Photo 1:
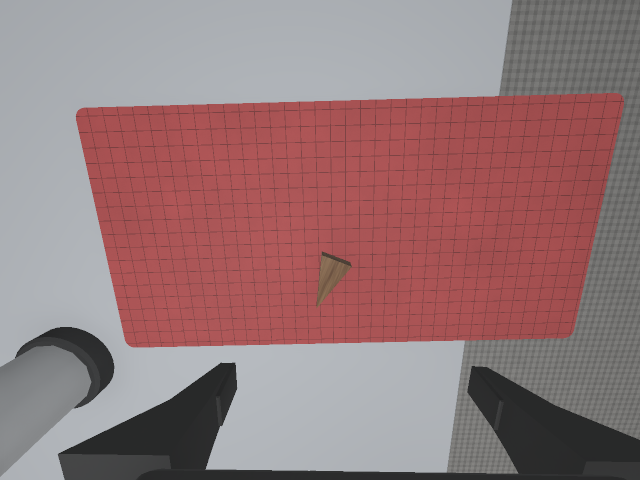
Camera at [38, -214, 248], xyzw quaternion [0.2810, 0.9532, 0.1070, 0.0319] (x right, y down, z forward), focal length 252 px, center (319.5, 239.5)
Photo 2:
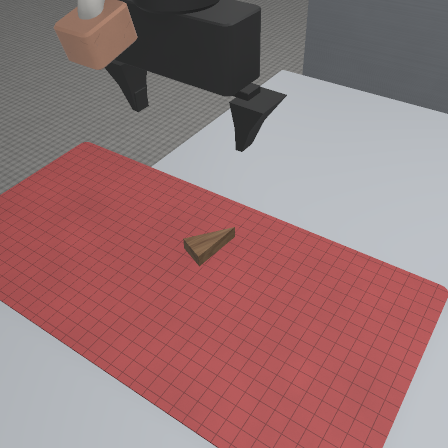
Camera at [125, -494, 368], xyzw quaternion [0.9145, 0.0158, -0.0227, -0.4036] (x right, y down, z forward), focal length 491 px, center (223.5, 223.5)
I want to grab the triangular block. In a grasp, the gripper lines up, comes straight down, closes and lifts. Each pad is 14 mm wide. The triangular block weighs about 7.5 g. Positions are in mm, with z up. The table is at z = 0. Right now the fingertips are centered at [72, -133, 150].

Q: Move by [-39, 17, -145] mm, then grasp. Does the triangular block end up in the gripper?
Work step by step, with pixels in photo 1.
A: Open fingertips: [324, 262] and [429, 264]
Their height above the table: 4 mm
Way in: a finger hits the triangular block at [323, 272].
Answer: No

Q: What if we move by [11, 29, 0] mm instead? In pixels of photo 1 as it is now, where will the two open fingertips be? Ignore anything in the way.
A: [254, 429] and [473, 432]

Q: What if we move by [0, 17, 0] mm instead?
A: [258, 400] and [484, 404]

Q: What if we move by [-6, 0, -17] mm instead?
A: [257, 344] and [460, 348]

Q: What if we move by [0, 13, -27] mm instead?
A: [265, 356] and [451, 358]

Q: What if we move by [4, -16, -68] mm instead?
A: [249, 289] and [399, 291]

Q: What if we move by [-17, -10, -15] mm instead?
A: [262, 322] and [474, 326]

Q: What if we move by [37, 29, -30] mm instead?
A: [232, 400] and [405, 403]

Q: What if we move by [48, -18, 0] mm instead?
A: [131, 396] and [358, 399]
